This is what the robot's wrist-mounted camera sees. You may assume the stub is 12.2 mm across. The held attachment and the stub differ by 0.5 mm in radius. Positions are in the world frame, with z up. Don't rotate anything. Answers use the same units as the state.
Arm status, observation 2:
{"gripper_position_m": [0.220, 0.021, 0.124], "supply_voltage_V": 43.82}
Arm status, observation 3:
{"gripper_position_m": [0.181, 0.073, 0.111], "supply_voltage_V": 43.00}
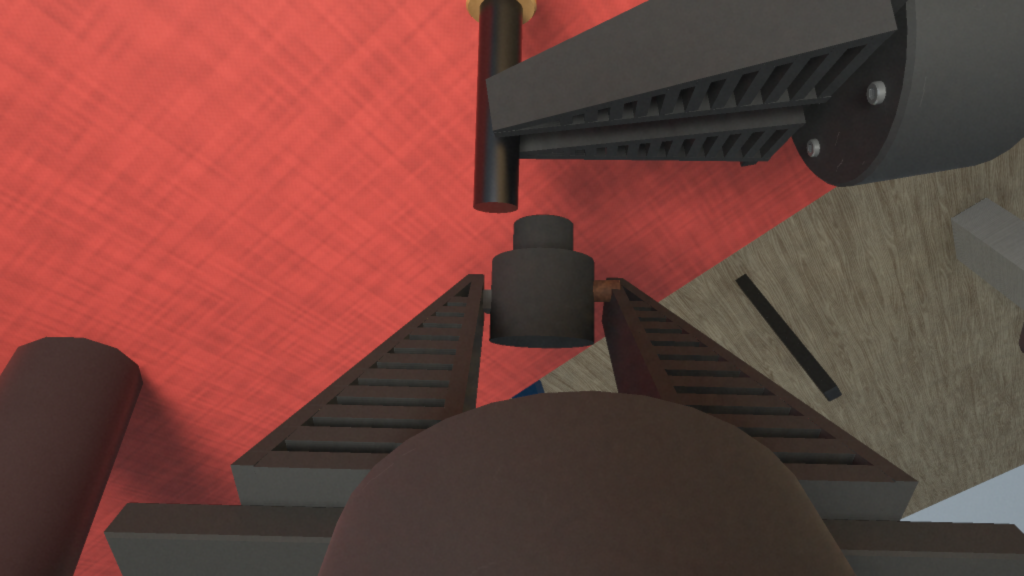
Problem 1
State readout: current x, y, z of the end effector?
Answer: [0.181, 0.073, 0.111]
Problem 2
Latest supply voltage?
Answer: 43.00 V
